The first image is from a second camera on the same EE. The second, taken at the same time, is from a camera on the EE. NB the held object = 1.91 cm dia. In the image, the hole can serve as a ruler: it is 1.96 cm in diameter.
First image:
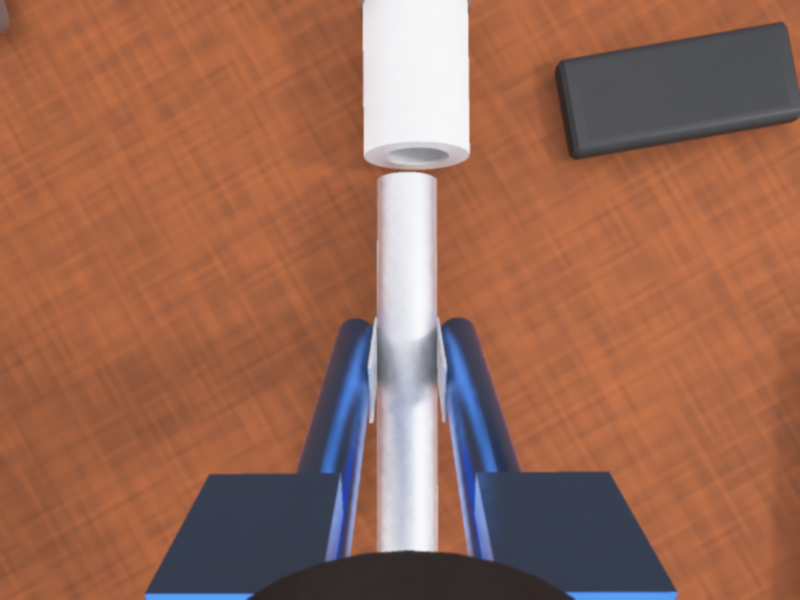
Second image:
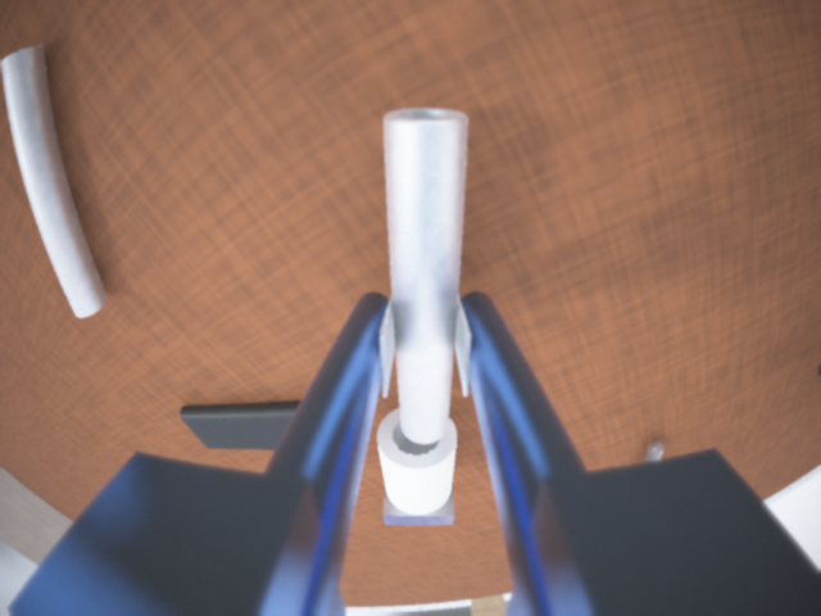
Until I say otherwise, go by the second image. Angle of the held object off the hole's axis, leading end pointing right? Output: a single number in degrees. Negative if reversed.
-0.5
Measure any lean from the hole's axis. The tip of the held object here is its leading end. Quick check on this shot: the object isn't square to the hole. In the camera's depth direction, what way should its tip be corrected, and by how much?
Toward the camera, 2.2°
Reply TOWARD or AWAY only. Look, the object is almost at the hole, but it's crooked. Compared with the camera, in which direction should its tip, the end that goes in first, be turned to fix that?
TOWARD
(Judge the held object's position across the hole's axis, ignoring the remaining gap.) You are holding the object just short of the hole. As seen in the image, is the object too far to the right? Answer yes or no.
Yes
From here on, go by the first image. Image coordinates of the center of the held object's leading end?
[406, 180]
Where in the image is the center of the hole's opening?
[416, 156]
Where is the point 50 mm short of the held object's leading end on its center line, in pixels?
[407, 335]
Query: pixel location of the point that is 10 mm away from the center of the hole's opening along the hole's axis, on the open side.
[416, 187]
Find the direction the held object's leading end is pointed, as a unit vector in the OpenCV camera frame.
[0.00, -1.00, 0.05]
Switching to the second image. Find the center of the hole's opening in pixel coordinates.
[416, 434]
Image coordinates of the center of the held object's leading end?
[424, 424]
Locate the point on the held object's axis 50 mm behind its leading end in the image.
[424, 335]
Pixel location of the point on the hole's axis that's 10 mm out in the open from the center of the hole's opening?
[416, 420]
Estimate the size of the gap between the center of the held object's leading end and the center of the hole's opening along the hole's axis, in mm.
7.7 mm
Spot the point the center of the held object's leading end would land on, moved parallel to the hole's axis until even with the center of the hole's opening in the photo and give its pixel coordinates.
[424, 434]
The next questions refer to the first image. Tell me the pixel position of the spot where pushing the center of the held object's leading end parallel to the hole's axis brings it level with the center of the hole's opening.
[406, 156]
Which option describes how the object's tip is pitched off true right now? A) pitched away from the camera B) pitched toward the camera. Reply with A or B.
A
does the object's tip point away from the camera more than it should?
yes
